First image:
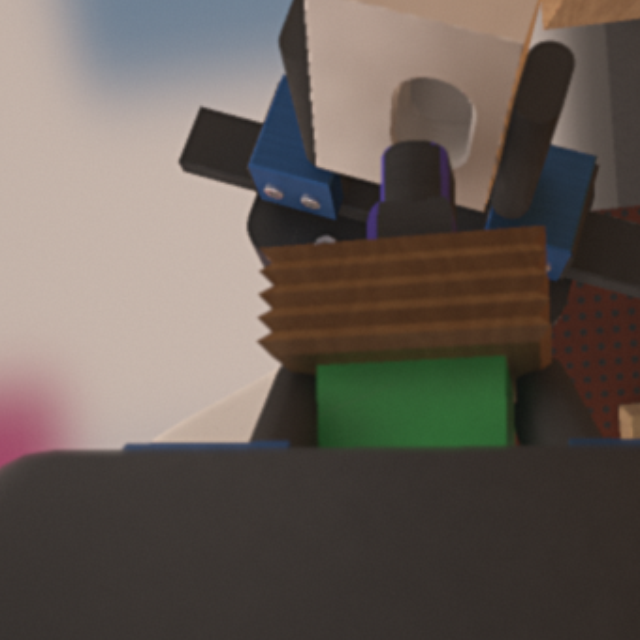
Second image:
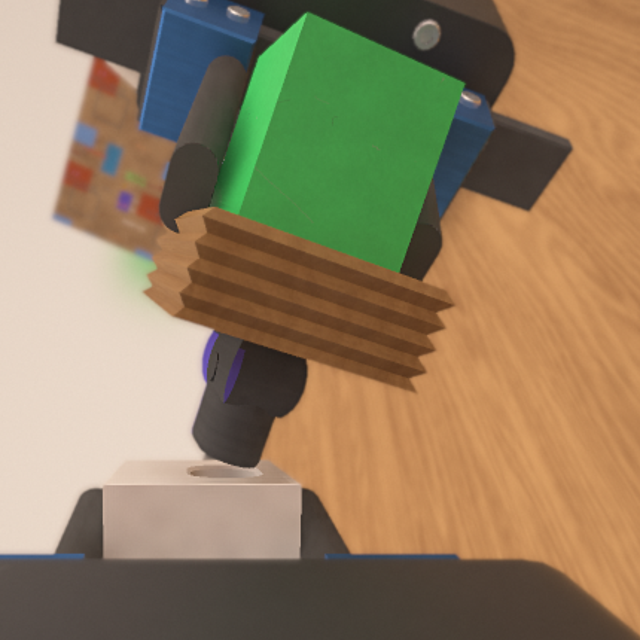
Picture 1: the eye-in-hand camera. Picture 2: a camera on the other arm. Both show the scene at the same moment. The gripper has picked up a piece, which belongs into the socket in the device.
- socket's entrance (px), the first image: x=431, y=127
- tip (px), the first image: x=418, y=167
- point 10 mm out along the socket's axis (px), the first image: x=413, y=178
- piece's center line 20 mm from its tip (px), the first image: x=421, y=287
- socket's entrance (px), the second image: x=223, y=470
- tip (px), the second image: x=222, y=449
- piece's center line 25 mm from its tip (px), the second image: x=271, y=306
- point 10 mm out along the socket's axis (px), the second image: x=223, y=415
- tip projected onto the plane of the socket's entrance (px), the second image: x=222, y=474
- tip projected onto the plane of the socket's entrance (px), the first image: x=426, y=146
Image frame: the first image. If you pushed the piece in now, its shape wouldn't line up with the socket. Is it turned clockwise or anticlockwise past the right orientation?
It's turned anticlockwise past it.
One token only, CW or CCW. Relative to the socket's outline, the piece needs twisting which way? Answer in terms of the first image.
CW
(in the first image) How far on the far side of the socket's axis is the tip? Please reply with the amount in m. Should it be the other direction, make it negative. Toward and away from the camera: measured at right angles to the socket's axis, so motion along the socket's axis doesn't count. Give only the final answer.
0.0049
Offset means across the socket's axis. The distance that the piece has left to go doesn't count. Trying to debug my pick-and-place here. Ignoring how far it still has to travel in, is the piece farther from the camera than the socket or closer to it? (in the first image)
Farther
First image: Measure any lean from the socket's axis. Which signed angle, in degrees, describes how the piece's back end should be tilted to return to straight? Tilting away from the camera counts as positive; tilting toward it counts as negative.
-7.3°
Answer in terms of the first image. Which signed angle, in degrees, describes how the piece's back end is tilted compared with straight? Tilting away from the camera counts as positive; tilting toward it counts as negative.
+7.3°
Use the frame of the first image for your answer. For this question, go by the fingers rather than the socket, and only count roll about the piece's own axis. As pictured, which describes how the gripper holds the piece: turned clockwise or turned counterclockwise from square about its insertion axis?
It's held turned counterclockwise from square.
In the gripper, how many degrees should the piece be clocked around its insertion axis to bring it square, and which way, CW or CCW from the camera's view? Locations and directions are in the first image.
9.5° CW
